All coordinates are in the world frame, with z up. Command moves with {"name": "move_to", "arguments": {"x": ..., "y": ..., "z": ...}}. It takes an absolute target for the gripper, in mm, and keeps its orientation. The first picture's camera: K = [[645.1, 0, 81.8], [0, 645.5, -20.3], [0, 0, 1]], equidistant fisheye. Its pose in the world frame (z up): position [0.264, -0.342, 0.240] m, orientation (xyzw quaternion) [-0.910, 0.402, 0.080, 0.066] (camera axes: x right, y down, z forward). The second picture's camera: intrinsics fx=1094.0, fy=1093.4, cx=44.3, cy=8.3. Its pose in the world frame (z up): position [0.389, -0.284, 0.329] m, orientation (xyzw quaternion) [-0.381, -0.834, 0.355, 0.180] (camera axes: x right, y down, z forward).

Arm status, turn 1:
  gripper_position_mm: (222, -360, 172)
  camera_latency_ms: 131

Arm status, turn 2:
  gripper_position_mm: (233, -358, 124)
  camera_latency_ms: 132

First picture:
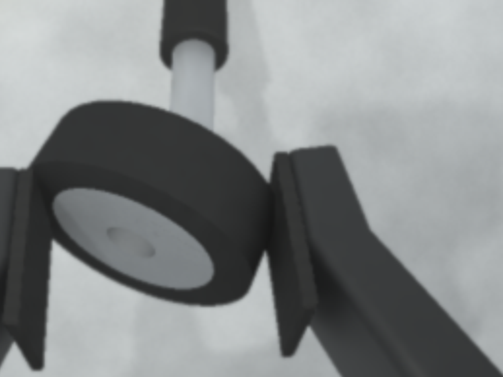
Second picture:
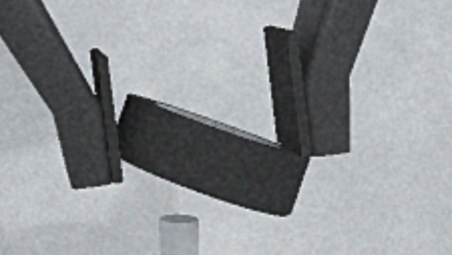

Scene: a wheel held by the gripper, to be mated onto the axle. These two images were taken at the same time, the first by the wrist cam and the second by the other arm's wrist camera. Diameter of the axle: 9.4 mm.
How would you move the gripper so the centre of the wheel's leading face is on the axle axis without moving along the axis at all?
{"name": "move_to", "arguments": {"x": 236, "y": -362, "z": 124}}
